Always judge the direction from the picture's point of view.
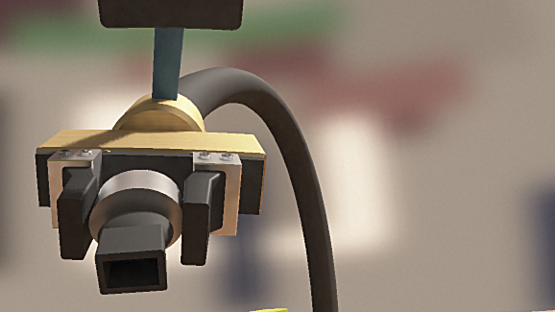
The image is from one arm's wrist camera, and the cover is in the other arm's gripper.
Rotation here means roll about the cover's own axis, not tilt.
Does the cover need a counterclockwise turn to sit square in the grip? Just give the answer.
no

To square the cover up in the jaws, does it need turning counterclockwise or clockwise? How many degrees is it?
clockwise, 6°
